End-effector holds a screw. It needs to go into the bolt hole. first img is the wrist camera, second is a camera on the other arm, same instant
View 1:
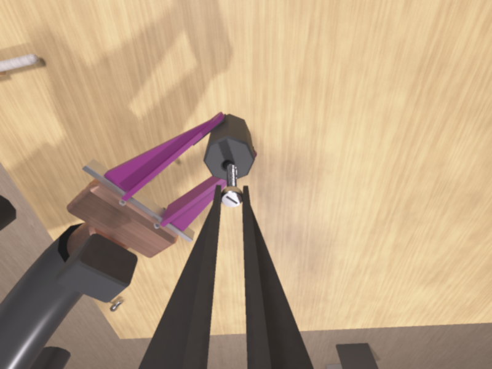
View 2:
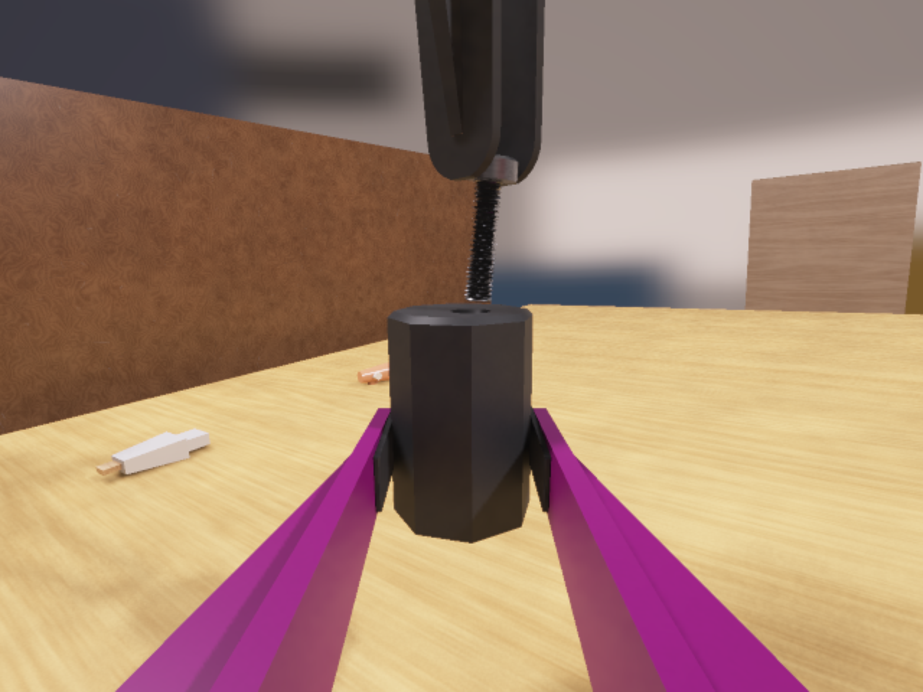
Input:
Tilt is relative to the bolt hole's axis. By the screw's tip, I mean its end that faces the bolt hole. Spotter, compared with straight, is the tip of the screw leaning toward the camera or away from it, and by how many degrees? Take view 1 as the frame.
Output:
Toward the camera, 6°
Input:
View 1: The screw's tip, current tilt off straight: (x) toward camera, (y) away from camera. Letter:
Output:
x
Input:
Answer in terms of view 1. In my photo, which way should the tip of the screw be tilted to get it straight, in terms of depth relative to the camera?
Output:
Away from the camera
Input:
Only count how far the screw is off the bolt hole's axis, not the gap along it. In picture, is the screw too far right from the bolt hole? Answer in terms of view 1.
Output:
Yes
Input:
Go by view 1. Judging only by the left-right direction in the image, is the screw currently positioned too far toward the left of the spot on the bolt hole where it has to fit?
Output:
No
